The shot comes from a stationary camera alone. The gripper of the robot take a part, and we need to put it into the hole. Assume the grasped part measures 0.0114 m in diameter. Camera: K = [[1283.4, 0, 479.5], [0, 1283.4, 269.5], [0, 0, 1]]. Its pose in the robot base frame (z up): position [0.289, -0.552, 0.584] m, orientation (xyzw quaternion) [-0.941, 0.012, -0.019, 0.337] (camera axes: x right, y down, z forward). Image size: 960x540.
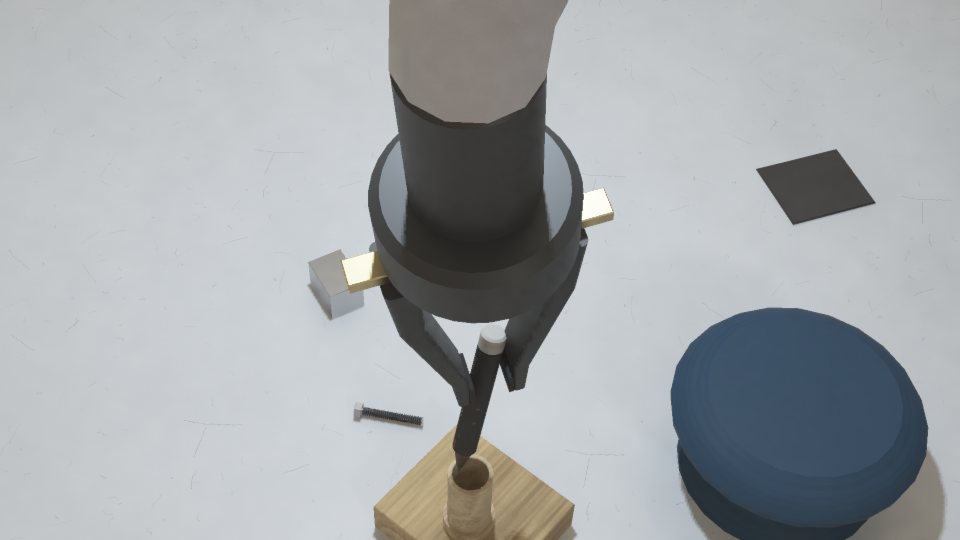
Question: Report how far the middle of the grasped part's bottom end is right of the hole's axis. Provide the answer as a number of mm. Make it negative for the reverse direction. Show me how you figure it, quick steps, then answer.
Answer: Leading end at x=458, y=470, hole at x=470, y=473
Gap along the axis ≈ 1.2 mm
Pushed straight in, it lands at x=458, y=472
Its miss has a component of 12.4 px left
Scale that way ≈ 2.13 px/mm
Offset = 12.4 / 2.13 = 5.8 mm
Final answer: -5.8
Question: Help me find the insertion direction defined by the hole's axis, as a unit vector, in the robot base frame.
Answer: [0.00, 0.00, -1.00]
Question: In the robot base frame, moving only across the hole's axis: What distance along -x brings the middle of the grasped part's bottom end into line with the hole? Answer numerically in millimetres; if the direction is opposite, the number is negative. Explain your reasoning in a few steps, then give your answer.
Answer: Move right ≈ 5.8 mm, along [1.00, -0.06, 0.00]
Move farther from the camera ≈ -0.6 mm, along [0.06, 1.00, 0.00]
x: 5.8 × 1.0 + -0.6 × 0.06 = 5.8 mm
Final answer: -5.8
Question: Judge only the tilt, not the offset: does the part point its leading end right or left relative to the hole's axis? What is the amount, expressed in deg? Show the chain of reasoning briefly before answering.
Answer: Leading end at x=458, y=470
50 mm back along its center line: x=477, y=397
If it were straight, that would be at x=459, y=412
The difference has a component of 16.9 px right
At about 2.27 px/mm, that's 16.9 / 2.27 = 7.4 mm
Its back end leans asin(7.4 / 50) = 9° that way, so its leading end points left
Final answer: 9° left
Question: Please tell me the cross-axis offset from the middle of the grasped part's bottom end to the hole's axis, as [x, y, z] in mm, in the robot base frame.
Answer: [5.8, -1.0, 0.0]
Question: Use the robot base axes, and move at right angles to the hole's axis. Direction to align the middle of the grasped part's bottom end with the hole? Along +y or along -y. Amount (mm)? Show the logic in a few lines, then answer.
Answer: Move right ≈ 5.8 mm, along [1.00, -0.06, 0.00]
Move farther from the camera ≈ -0.6 mm, along [0.06, 1.00, 0.00]
y: 5.8 × -0.06 + -0.6 × 1.0 = -0.9 mm
Final answer: 0.9 mm -y
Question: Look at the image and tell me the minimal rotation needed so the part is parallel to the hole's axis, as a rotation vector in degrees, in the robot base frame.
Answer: [10, -9, 0]
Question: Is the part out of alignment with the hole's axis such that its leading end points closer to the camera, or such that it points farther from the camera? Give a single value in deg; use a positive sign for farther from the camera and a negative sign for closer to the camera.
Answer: -10
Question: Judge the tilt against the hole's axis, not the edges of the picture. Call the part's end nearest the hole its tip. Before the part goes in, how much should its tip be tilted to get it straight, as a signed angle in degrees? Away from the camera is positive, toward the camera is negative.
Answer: +10°
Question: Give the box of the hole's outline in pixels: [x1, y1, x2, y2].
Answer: [452, 457, 489, 489]
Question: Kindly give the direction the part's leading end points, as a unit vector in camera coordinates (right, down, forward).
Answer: [-0.18, 0.75, 0.64]
